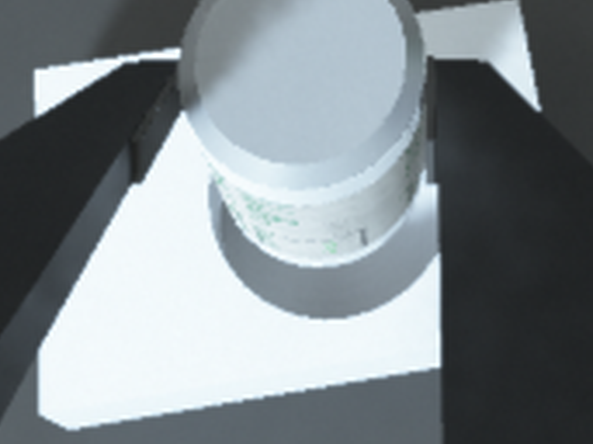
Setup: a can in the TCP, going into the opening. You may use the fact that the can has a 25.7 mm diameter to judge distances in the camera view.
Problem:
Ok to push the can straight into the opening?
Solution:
Yes. It's lined up and straight, so push it straight in.
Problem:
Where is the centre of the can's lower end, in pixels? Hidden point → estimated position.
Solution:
x=323, y=162
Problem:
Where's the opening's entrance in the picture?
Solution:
x=331, y=187
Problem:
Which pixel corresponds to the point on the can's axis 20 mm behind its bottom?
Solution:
x=313, y=117
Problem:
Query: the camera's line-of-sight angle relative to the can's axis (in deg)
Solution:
14
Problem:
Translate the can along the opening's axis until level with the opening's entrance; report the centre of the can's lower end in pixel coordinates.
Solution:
x=331, y=195
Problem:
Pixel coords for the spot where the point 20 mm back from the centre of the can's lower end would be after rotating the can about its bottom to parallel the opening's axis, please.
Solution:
x=313, y=117
